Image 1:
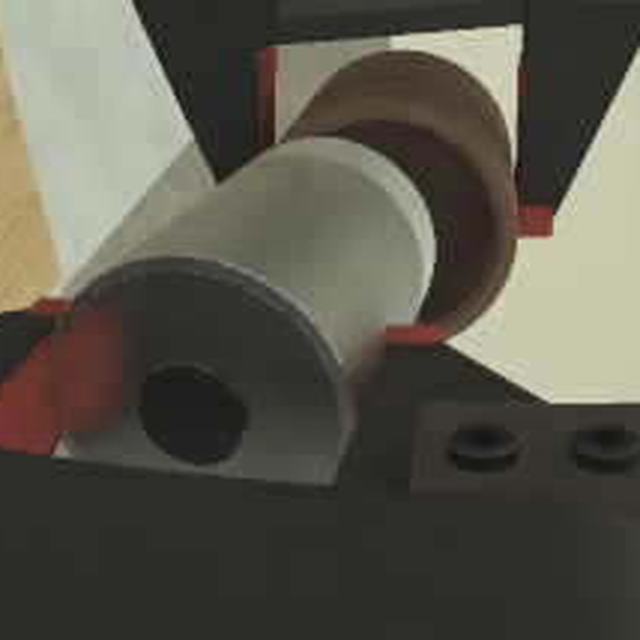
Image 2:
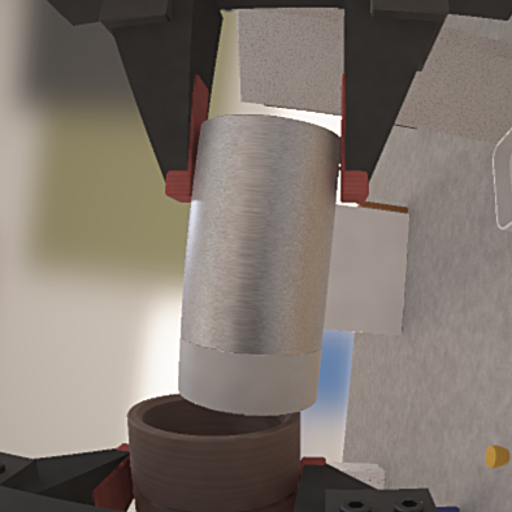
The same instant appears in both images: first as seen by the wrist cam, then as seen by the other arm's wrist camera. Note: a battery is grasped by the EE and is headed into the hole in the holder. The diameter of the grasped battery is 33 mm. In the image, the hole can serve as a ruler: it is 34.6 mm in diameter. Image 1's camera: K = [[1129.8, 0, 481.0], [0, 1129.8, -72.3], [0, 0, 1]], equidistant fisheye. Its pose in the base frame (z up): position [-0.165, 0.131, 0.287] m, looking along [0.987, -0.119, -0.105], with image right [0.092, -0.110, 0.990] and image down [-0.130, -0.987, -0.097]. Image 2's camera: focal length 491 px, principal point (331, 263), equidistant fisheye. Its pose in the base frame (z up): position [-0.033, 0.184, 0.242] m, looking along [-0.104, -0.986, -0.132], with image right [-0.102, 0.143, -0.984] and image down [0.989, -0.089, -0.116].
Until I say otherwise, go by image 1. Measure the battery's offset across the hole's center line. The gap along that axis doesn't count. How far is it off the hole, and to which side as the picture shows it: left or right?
7.3 mm to the left
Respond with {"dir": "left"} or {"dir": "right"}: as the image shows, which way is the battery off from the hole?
{"dir": "left"}
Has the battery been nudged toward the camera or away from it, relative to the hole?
Away from it
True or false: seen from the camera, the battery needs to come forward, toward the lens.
True
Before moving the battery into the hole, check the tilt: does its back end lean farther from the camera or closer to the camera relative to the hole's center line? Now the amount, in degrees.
Closer, 1°
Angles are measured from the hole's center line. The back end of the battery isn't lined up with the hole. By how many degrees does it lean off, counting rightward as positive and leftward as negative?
-5°
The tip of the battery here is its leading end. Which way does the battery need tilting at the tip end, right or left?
Left
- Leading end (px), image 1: (326, 243)
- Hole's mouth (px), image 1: (382, 231)
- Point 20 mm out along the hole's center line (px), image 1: (369, 276)
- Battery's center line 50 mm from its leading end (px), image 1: (226, 370)
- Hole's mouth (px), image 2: (213, 411)
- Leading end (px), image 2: (246, 393)
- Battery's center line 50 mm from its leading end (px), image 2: (266, 179)
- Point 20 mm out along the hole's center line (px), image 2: (212, 328)
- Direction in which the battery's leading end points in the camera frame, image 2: [-0.10, 0.99, 0.02]
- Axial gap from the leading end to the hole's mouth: 4.7 mm
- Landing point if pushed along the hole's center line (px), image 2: (247, 412)
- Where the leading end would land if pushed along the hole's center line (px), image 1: (330, 234)
